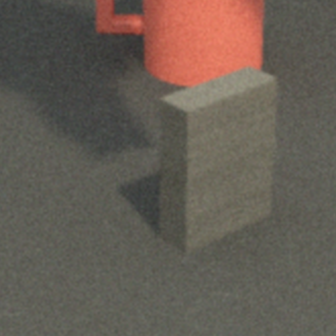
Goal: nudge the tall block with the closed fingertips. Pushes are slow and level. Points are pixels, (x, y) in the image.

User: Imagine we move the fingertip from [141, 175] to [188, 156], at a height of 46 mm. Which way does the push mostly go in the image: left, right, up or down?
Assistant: right

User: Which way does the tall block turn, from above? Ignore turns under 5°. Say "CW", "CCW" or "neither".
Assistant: neither
